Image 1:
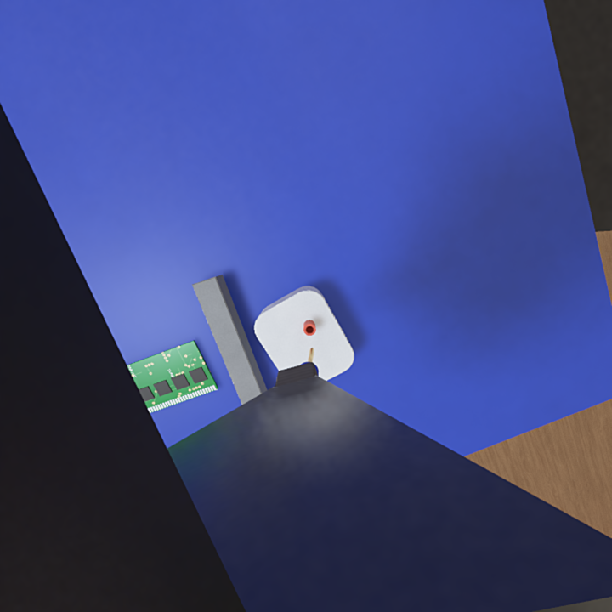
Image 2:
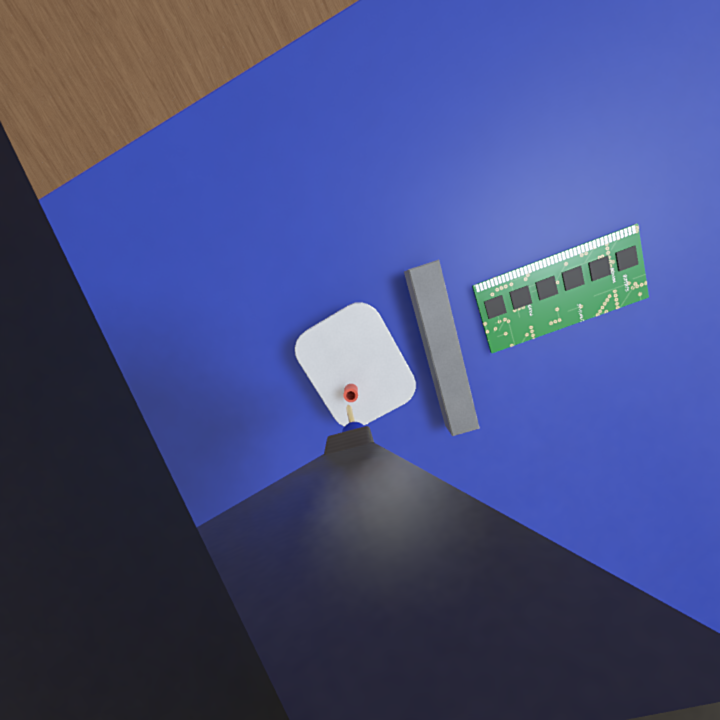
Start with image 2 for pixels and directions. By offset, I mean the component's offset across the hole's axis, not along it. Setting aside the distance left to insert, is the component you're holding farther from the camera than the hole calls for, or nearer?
Nearer

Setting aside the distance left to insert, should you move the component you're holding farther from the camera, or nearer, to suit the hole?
Farther

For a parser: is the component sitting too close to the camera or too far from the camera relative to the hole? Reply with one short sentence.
It is too close to the camera.

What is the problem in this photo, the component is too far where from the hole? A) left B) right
A

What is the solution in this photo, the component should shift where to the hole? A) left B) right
B

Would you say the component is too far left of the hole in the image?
Yes

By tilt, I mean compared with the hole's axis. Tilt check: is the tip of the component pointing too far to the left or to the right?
left
